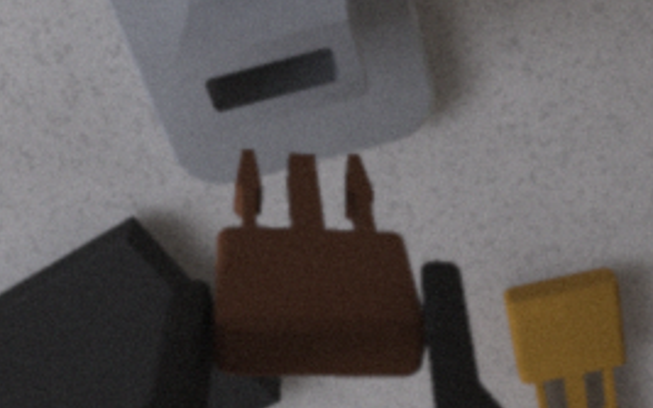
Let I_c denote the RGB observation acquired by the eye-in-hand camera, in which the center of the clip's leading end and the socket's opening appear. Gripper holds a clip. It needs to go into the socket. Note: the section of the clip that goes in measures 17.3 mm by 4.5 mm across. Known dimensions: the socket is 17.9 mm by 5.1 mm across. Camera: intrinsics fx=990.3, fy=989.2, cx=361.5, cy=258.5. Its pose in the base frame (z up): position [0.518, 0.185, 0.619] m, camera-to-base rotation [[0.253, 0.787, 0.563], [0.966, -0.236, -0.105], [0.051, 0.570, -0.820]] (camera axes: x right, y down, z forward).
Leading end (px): (300, 166)
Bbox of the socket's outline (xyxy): [203, 46, 341, 113]
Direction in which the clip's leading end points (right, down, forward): [-0.11, -0.55, 0.83]
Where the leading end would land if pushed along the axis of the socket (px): (300, 131)
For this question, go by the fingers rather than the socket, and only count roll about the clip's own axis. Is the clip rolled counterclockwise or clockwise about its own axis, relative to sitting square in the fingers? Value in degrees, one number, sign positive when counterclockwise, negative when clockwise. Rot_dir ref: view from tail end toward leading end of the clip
-11
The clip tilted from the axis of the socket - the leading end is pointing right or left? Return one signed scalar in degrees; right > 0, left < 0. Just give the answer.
-3
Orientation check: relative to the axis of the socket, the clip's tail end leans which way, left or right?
Right
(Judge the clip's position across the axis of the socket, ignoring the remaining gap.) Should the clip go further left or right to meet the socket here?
left
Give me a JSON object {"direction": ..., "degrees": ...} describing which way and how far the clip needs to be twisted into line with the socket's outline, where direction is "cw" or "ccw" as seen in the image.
{"direction": "ccw", "degrees": 21}
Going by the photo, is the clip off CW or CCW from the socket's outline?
It's off 21° CW.
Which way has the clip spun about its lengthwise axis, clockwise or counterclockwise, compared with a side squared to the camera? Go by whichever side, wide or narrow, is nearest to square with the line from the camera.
Clockwise
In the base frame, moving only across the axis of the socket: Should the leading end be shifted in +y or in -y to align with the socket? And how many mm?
-y, 1.4 mm
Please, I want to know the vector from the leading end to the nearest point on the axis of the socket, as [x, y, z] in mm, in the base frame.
[-8.5, -1.4, 0.0]
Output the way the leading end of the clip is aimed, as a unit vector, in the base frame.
[0.00, -0.06, -1.00]
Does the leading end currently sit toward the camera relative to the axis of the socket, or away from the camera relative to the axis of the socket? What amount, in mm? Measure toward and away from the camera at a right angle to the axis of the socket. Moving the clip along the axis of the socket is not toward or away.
Away, 7.6 mm
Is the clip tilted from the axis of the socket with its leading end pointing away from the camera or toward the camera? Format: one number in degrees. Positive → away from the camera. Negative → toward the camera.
1
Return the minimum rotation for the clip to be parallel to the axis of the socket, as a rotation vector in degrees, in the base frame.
[3, 0, 0]
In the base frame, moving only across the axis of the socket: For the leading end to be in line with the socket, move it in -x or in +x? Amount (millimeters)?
-x, 8.5 mm
